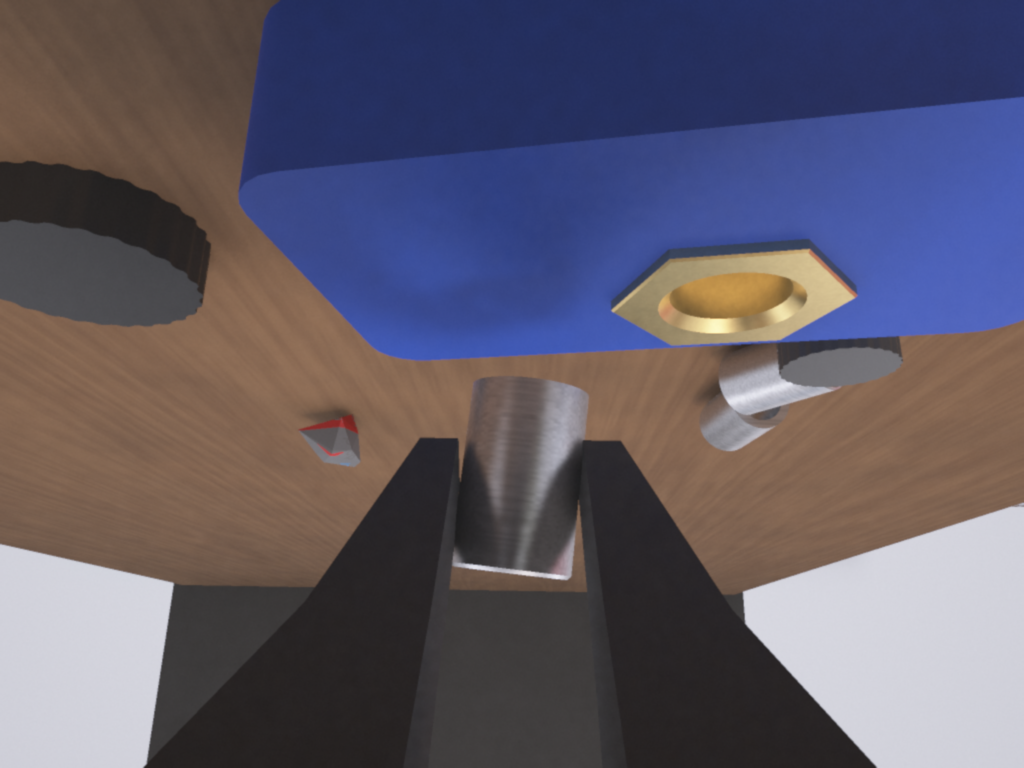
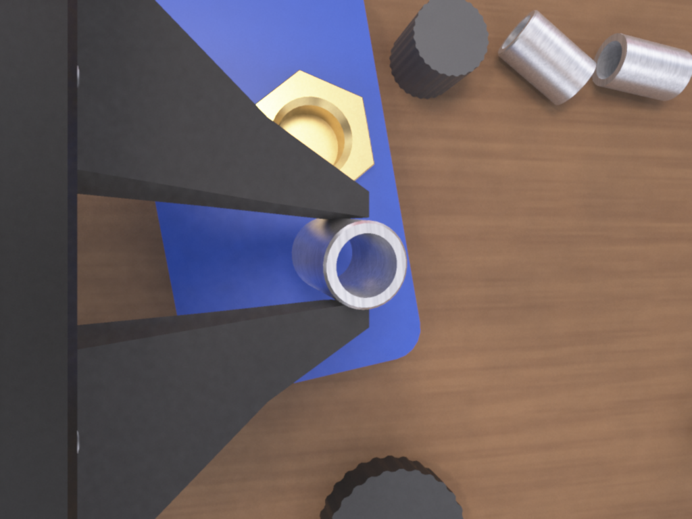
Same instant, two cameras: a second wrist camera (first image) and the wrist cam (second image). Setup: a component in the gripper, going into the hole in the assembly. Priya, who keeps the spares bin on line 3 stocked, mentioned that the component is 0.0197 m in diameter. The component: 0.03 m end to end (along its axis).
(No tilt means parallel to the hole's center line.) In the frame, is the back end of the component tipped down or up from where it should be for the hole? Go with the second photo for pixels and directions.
down
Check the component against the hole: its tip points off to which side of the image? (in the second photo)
Left
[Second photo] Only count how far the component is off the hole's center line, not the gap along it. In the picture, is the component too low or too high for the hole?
It's too low in the picture.
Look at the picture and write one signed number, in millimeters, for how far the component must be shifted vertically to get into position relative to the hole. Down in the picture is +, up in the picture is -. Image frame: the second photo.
-34.4 mm
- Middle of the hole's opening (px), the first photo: (731, 305)
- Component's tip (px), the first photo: (530, 391)
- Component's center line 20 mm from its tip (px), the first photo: (517, 509)
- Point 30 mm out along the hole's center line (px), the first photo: (744, 475)
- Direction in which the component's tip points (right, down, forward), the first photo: [0.12, -0.97, 0.22]
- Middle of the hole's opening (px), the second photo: (311, 138)
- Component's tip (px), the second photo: (327, 253)
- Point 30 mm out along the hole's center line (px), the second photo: (331, 111)
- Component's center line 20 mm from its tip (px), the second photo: (351, 260)
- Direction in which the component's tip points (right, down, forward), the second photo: [-0.32, -0.10, 0.94]
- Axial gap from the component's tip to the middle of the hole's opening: 15.6 mm
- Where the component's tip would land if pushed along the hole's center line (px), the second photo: (317, 253)
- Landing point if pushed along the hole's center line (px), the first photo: (531, 306)
